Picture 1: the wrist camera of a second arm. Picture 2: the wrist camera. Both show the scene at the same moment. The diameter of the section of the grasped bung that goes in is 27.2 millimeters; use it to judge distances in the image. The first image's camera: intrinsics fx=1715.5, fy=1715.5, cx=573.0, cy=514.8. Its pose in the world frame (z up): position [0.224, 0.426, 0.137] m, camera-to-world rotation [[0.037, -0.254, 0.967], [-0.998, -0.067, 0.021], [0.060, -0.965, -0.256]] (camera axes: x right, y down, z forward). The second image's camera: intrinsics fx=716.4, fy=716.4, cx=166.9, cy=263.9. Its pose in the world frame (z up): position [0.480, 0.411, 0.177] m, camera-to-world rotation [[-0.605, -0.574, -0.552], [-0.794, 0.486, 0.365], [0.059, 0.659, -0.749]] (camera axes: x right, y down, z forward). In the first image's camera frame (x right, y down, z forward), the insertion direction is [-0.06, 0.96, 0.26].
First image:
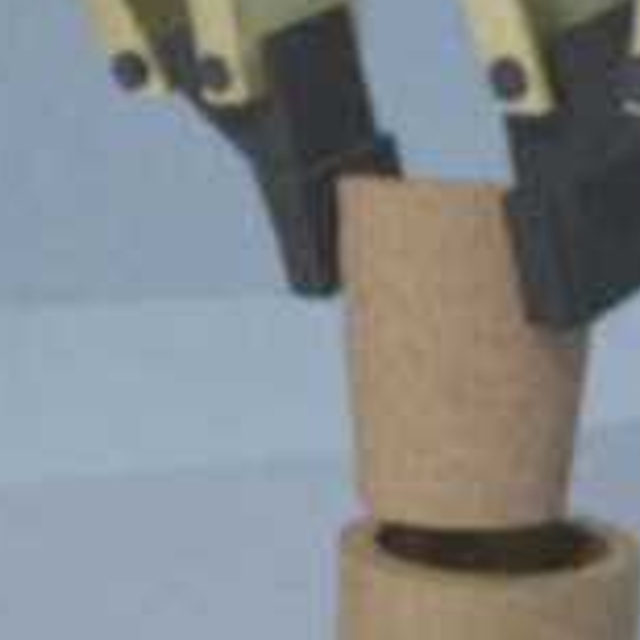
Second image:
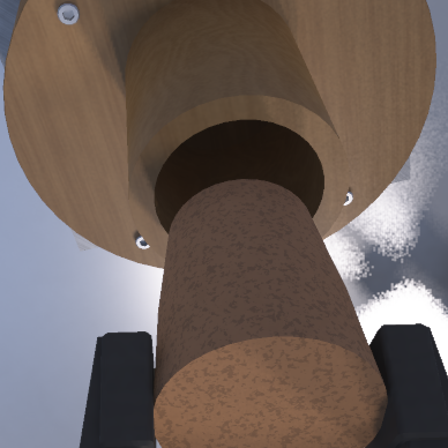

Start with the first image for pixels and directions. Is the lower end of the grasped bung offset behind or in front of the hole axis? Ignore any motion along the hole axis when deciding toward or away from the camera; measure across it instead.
In front

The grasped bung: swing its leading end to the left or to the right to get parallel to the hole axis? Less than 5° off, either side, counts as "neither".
neither

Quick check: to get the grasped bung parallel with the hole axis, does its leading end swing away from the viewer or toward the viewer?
Away

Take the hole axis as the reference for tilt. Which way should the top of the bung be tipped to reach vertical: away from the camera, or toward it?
toward
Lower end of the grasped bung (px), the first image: (462, 504)
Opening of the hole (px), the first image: (491, 541)
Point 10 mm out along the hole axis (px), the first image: (495, 457)
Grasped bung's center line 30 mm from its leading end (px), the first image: (471, 237)
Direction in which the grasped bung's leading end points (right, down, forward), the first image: [-0.05, 0.98, 0.21]
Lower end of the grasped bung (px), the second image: (240, 240)
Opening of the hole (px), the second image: (239, 195)
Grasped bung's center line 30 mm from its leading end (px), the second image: (263, 383)
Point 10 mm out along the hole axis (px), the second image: (248, 233)
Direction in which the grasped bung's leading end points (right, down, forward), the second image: [-0.02, -0.64, 0.77]
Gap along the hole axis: 5 mm
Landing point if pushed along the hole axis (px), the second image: (236, 220)
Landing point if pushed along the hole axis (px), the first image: (460, 549)

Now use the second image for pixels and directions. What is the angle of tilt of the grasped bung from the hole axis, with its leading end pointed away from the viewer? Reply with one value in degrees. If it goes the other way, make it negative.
+2

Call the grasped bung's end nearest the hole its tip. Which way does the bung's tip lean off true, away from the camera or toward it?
Away
